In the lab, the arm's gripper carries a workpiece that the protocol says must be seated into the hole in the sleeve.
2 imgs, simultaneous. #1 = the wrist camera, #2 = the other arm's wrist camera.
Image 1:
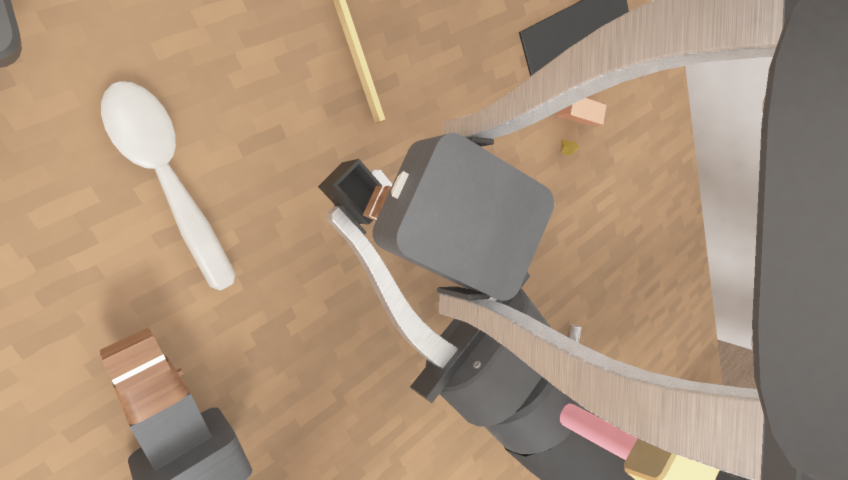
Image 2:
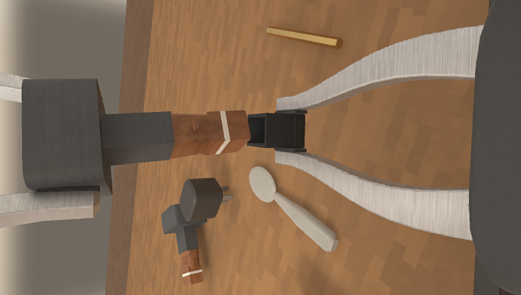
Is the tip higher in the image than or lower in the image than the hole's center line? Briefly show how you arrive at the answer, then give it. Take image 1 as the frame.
Tip at [389, 210], hole at [364, 191]
Gap along the axis ≈ 12.9 mm
Pushed straight in, it lands at [378, 210]
Its miss has a component of 19.1 px toward the bottom of the picture
Scale that way ≈ 2.06 px/mm
Offset = 19.1 / 2.06 = 9.3 mm
Answer: Lower
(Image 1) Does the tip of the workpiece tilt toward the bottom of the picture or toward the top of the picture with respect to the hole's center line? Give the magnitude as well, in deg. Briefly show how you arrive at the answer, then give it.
Tip at [389, 210]
50 mm back along its center line: [433, 215]
If it were straight, that would be at [444, 211]
The difference has a component of 3.0 px toward the bottom of the picture
At about 2.6 px/mm, that's 3.0 / 2.6 = 1.2 mm
Its tail end leans asin(1.2 / 50) = 1° that way, so its tip points toward the top of the picture
Answer: Up, 1°
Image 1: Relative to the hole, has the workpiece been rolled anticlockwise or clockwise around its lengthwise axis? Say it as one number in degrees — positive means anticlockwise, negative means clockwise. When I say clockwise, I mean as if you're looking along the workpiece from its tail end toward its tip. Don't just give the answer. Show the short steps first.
Across its tip, its midline runs from [383, 224] to [395, 197]
Matched to the hole, that would run from [379, 221] to [399, 200]
So it's rolled about 20° anticlockwise
Answer: 20
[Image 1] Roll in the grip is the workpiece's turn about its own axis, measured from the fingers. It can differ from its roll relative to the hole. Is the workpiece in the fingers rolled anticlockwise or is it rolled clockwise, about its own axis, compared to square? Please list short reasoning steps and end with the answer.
Across its tip, its midline runs from [383, 224] to [395, 197]
Square in the fingers, that would run from [389, 225] to [390, 196]
So it's rolled about 24° clockwise
Answer: Clockwise
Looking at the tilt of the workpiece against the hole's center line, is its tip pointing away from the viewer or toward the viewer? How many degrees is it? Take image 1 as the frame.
Away, 5°
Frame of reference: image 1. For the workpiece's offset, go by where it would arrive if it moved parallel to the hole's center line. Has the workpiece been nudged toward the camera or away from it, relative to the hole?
Away from it
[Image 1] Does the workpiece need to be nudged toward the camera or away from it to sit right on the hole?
Toward it
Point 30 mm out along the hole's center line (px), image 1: [390, 190]
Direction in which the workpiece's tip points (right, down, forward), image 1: [-0.39, -0.08, 0.92]
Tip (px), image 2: [242, 132]
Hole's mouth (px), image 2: [255, 130]
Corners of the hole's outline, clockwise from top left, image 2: [248, 117], [265, 116], [264, 144], [247, 143]
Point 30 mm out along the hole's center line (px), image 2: [203, 129]
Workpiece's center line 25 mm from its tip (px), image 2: [192, 135]
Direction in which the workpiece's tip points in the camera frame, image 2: [0.93, -0.09, 0.37]
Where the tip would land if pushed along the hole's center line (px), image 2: [264, 132]
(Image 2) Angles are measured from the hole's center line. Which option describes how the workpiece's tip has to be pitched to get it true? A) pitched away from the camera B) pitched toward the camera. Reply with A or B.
A
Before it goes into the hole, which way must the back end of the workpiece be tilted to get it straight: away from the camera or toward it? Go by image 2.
The back end must be tilted 3° toward the camera.
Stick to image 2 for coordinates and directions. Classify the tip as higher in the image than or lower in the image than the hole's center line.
Lower
